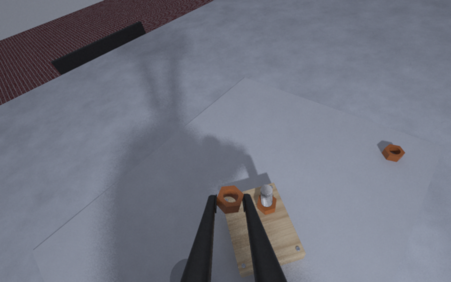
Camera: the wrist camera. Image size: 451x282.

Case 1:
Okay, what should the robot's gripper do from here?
Swing the grasped piece's top 16.1 deg to the left and 7.4 deg toward the viewer, pivoting on its leading end. Shift the grasped piece 35.2 mm to the right and 23.7 mm away from the viewer. Then slide it straight on.
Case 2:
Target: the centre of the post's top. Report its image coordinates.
x=266, y=189
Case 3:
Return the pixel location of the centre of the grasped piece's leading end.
x=229, y=202
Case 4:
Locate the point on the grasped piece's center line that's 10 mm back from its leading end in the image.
x=230, y=195
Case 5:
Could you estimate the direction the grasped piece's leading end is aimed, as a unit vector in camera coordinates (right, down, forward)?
[-0.12, 0.75, 0.65]
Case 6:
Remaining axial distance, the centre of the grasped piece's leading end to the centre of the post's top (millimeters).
30.0 mm
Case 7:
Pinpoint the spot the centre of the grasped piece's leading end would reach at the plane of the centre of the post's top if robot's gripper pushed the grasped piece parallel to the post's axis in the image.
x=233, y=217
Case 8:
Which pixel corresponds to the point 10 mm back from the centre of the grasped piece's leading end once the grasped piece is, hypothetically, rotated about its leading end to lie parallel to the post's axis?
x=227, y=197
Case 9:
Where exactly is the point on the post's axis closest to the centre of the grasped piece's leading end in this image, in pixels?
x=266, y=173
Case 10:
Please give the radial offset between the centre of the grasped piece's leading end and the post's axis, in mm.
42.4 mm
